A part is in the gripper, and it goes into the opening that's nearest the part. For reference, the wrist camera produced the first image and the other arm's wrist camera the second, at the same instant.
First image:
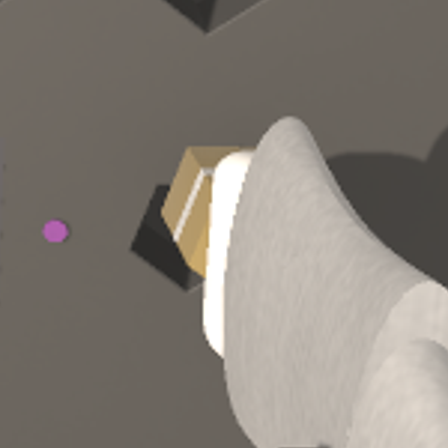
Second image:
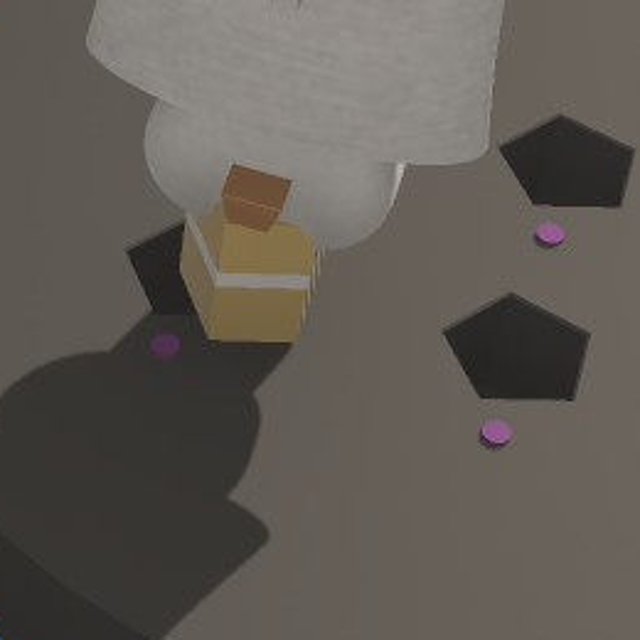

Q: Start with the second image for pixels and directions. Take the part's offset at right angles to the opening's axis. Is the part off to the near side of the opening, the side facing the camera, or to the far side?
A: near
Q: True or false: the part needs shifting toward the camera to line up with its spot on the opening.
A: False
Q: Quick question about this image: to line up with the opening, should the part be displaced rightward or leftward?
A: It should be displaced leftward.
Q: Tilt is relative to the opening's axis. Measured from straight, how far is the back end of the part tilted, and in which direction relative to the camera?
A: 6°, toward the camera
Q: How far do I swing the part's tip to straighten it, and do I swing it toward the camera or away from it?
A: 6°, toward the camera
